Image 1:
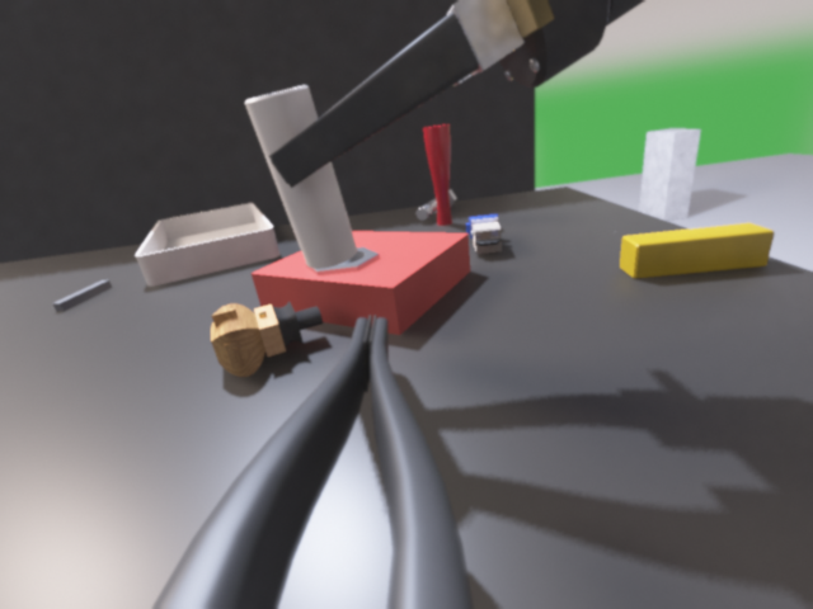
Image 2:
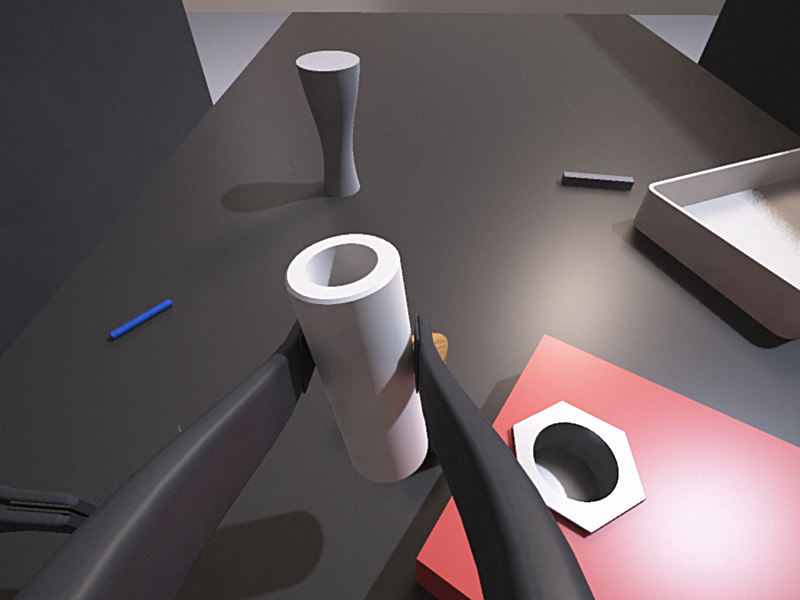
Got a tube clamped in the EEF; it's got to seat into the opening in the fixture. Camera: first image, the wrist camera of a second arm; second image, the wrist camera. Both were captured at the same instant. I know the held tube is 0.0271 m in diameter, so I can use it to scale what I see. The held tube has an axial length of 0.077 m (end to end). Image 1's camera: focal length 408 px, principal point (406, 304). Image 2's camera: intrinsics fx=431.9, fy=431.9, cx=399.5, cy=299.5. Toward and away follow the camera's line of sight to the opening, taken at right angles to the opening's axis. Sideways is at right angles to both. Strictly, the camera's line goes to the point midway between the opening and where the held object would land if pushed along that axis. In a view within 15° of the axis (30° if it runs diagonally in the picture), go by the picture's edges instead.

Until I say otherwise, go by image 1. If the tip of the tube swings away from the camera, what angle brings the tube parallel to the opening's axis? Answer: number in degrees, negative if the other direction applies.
-6
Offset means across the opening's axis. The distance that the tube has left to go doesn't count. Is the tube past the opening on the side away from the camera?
No
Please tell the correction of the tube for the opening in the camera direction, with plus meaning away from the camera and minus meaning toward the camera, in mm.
+73 mm
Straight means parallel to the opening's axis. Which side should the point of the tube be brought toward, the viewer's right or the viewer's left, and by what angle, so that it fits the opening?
The viewer's left, 6°
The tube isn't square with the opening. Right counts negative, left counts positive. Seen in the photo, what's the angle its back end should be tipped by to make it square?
-6°
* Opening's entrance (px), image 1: (342, 257)
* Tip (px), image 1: (332, 255)
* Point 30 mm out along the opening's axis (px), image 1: (333, 215)
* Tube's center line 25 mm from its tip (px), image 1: (316, 210)
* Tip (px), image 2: (388, 444)
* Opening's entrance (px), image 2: (575, 459)
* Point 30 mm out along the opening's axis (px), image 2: (600, 420)
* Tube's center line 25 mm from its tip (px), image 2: (377, 400)
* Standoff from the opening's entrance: 2.3 cm
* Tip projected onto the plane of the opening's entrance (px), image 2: (389, 472)
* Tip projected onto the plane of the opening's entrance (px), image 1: (340, 295)
